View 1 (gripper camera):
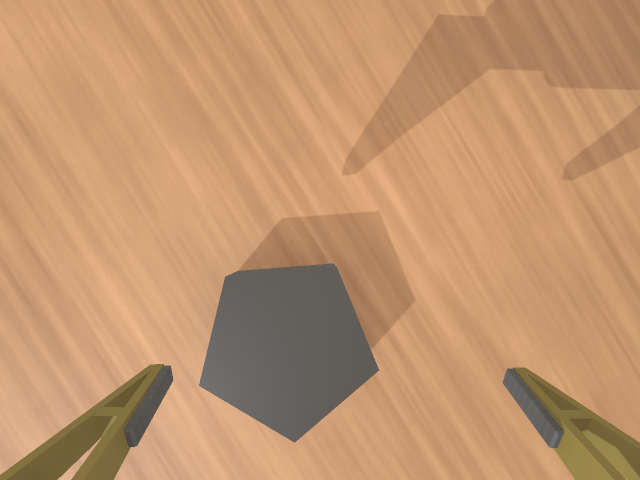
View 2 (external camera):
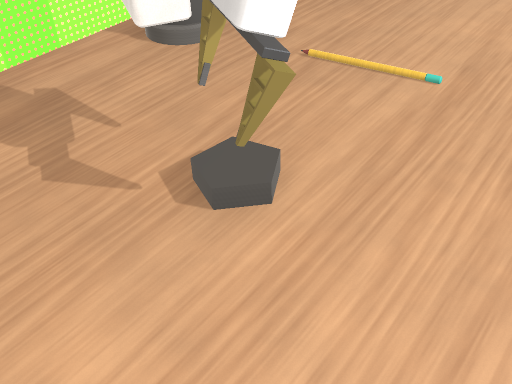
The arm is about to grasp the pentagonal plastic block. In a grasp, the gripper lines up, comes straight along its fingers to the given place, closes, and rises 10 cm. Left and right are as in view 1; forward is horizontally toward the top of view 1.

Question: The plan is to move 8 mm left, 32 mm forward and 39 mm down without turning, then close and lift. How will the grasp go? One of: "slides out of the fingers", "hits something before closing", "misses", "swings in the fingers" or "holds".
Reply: misses

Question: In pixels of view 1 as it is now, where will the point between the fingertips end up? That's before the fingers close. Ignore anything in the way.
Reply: (310, 242)

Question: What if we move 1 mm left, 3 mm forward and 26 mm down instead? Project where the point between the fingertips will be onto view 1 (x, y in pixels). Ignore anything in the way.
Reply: (329, 331)

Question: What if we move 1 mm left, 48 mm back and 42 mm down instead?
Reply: (329, 448)

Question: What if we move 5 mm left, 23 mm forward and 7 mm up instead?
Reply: (319, 289)
